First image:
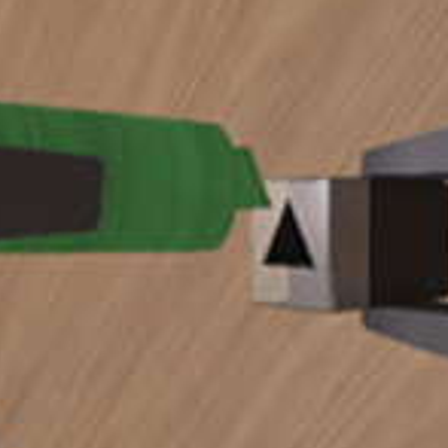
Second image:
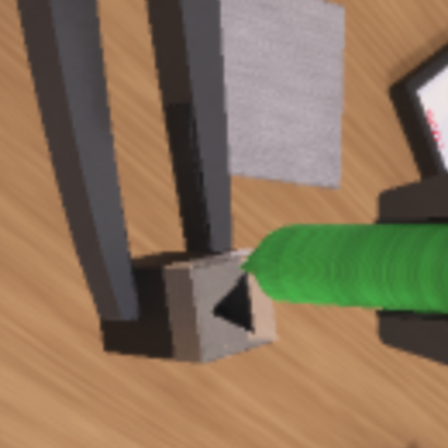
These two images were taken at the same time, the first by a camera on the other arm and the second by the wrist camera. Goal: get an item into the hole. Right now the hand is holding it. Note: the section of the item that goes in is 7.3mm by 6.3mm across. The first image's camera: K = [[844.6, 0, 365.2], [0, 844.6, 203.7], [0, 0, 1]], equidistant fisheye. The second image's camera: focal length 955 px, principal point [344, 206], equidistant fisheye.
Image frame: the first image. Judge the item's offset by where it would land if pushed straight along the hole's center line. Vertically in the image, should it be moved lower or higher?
Lower
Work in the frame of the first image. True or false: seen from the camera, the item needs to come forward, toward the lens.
False
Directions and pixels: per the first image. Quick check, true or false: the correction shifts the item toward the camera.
False
